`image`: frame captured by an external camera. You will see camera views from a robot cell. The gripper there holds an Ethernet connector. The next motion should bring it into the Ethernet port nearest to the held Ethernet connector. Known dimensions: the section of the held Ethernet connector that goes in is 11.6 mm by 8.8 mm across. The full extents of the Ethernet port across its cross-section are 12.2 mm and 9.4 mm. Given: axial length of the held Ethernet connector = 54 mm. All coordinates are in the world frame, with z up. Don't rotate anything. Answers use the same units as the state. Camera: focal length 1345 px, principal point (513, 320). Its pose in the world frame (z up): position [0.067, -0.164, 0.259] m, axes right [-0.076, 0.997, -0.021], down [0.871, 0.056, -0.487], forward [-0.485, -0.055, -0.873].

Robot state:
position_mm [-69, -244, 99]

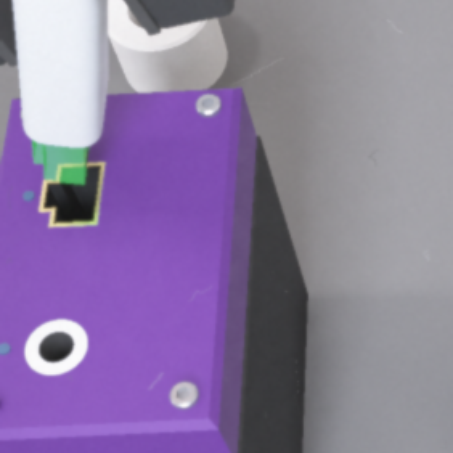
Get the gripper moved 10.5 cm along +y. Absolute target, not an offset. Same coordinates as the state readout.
[-69, -139, 99]
